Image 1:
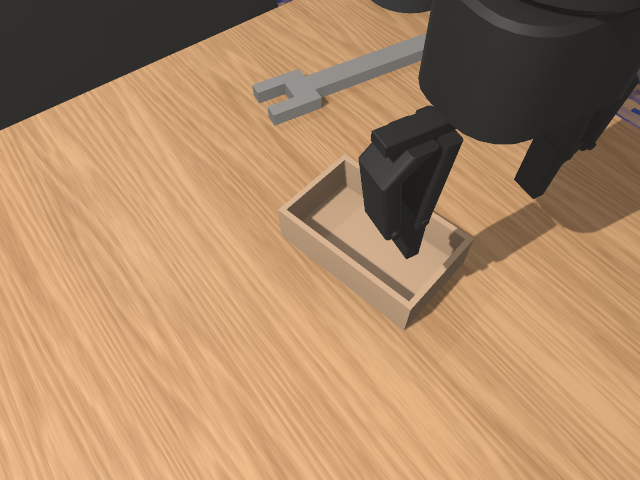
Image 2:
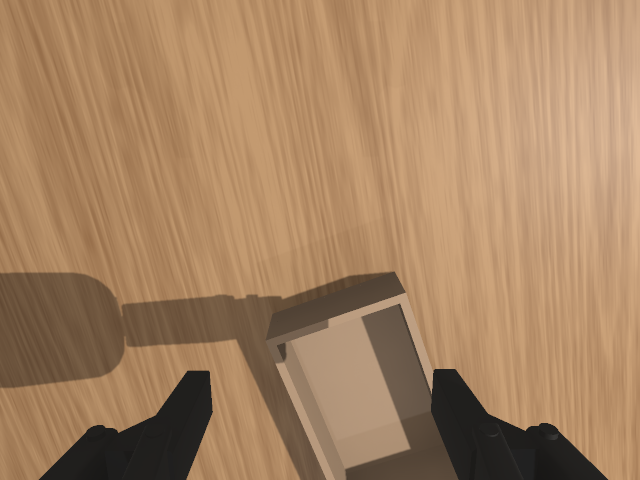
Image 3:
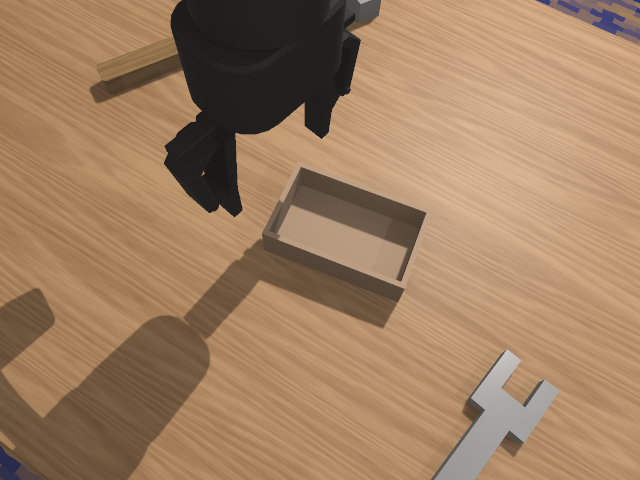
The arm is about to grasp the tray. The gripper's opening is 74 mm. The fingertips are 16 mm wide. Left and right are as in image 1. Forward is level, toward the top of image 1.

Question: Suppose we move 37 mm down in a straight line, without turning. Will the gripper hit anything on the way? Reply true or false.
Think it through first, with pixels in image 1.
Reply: Path of the gripper's tip: (468, 214) to (453, 251)
Height above the table: 83 mm to 46 mm
Nothing is in the way.
Answer: false
